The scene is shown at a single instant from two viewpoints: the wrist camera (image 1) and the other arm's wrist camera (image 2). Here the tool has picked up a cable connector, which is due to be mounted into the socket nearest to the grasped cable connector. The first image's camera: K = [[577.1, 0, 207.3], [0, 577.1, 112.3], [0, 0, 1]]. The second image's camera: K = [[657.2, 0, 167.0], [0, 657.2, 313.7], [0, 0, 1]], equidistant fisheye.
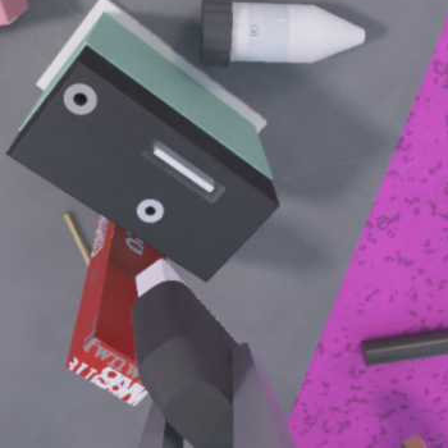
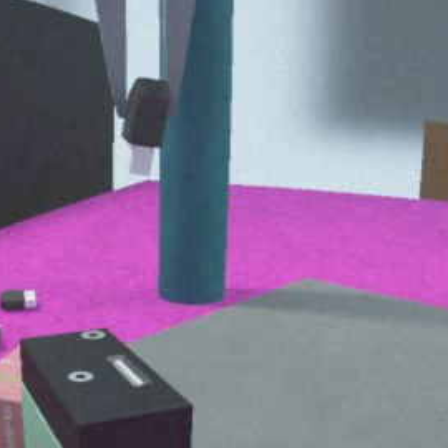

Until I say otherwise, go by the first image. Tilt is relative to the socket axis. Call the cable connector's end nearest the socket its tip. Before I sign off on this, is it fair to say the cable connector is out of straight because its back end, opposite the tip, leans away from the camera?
No
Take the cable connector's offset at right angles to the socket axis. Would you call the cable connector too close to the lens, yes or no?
Yes
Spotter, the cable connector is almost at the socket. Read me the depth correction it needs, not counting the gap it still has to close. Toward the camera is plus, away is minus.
-4.1 mm
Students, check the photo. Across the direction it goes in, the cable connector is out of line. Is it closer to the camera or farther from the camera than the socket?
Closer
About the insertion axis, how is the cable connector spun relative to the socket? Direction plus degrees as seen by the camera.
CW 17°
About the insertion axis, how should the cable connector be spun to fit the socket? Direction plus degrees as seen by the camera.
CCW 17°
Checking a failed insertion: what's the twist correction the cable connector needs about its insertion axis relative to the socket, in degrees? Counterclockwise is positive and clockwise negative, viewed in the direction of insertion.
17°
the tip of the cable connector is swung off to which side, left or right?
left
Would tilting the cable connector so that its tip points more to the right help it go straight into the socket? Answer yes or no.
yes
